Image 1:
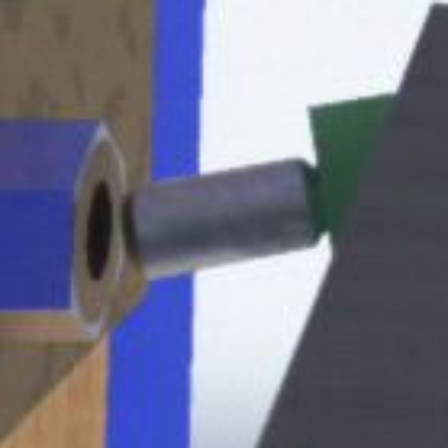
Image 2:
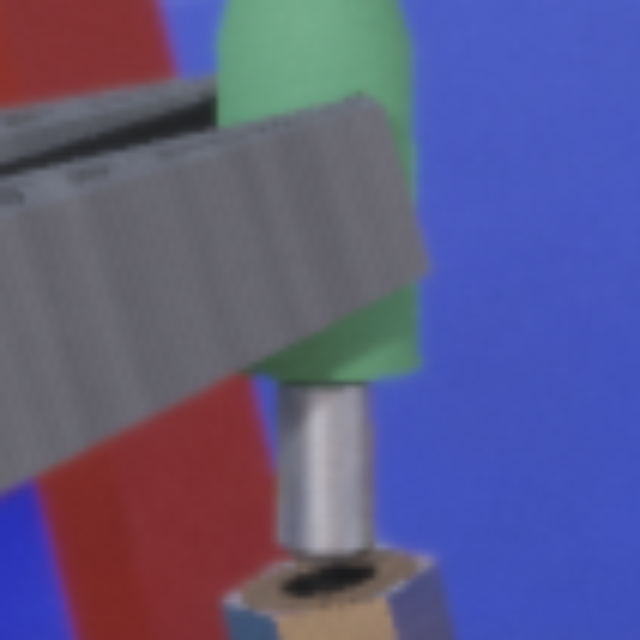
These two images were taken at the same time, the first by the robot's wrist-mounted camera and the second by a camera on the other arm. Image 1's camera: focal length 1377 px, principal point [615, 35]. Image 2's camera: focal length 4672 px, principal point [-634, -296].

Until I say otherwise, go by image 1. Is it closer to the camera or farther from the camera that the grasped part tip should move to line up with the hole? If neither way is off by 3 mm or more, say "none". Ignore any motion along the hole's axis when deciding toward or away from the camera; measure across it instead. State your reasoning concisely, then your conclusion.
Image 1: tip at [127, 235], hole at [99, 231]
Image 2: tip at [328, 557], hole at [328, 580]
Let g be the gap along the axis, d the offset away from image 1's camera, and s the offset downward in image 1
s ≈ 0.2 mm
In image 1 it looks 1.6 mm out along the axis: 0.97 g + 0.24 d = 1.6
In image 2 it looks 0.3 mm across the axis (right is positive): 0.72 d - 0.69 s = 0.3
Solving: g = 1.5 mm, d = 0.6 mm
Answer: none

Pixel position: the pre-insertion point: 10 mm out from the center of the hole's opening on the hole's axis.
[279, 234]

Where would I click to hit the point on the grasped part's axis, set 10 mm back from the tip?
[304, 202]

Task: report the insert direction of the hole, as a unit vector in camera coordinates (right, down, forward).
[-0.99, -0.03, -0.11]

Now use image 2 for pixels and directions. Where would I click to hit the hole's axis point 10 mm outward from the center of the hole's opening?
[288, 414]

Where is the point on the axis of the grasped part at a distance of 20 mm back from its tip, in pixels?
[318, 211]

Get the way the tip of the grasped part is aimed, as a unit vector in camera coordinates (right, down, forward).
[0.03, 1.00, -0.01]

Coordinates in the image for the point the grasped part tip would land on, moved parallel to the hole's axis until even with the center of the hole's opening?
[333, 582]

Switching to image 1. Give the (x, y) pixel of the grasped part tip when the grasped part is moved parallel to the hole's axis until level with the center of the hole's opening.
[101, 234]

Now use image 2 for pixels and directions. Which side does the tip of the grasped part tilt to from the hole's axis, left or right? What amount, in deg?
12° left

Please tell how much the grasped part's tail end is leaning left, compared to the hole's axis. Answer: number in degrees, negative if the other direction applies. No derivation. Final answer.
-12

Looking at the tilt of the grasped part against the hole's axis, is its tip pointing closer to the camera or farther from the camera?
Closer

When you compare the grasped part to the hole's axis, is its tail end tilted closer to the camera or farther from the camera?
Farther
